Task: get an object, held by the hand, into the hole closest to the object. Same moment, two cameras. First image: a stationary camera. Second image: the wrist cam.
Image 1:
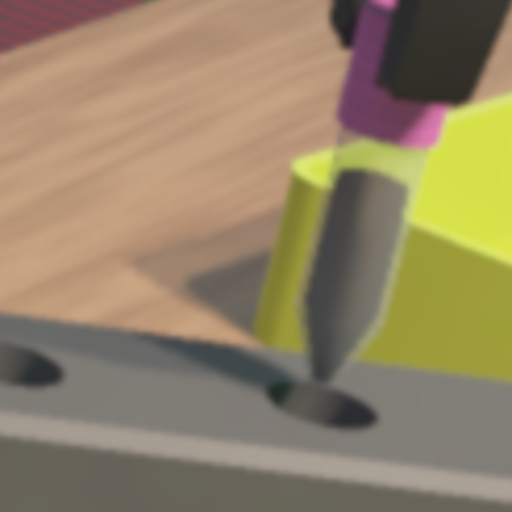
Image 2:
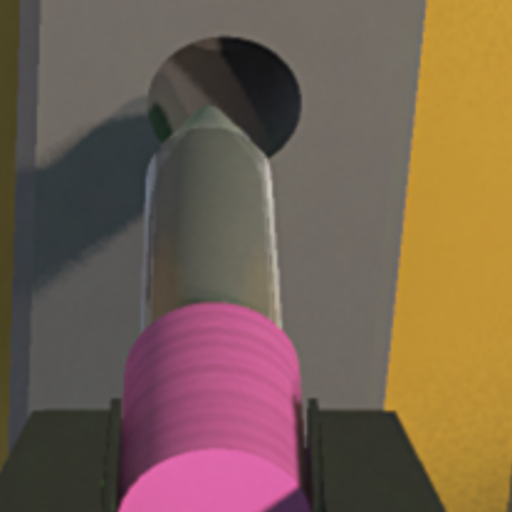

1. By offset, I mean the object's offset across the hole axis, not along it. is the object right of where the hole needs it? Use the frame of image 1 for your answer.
no
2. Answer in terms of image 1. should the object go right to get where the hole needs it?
yes
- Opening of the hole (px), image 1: (321,405)
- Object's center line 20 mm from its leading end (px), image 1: (360,229)
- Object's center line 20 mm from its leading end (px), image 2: (210,262)
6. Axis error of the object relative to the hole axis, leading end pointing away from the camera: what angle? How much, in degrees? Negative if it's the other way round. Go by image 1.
1.1
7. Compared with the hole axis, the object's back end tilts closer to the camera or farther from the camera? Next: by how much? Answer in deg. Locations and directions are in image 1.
1.1 degrees closer
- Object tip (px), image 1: (320,385)
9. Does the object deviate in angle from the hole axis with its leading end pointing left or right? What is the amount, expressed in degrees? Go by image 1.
0.5 degrees left
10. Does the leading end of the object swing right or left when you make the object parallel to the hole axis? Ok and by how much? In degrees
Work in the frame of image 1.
0.5 degrees right
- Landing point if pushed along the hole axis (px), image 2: (208,106)
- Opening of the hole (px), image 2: (224,104)
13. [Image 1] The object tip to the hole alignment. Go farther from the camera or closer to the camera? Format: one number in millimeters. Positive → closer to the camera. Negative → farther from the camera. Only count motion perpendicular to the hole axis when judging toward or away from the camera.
1
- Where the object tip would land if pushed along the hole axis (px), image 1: (316,400)
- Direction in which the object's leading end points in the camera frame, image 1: [-0.20, 0.93, 0.31]
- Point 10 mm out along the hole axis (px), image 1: (341,327)
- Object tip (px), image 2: (207,118)
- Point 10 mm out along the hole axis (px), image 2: (224,170)
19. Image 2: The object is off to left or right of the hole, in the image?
Left
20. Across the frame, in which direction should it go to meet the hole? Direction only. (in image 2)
right
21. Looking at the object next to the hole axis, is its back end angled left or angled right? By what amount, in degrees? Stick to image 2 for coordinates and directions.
1.2 degrees right
